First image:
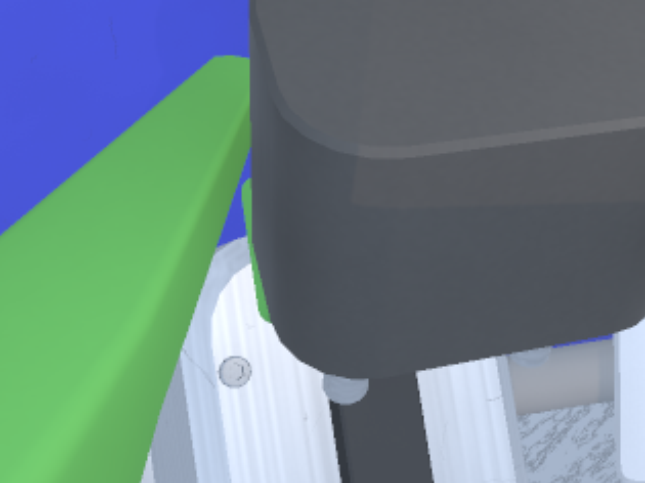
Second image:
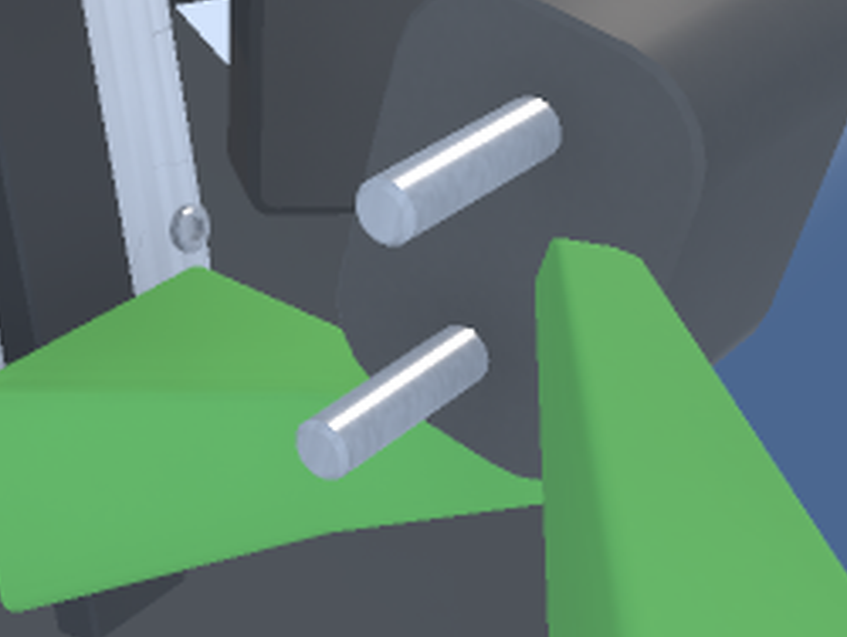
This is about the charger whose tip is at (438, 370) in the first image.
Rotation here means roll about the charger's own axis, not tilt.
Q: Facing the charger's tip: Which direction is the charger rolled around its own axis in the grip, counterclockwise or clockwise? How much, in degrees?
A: clockwise, 24.0°

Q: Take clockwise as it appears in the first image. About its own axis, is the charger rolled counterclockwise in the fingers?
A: yes

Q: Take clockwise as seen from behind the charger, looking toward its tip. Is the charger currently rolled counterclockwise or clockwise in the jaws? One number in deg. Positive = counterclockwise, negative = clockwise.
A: 24.0

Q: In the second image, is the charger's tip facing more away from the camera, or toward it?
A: toward
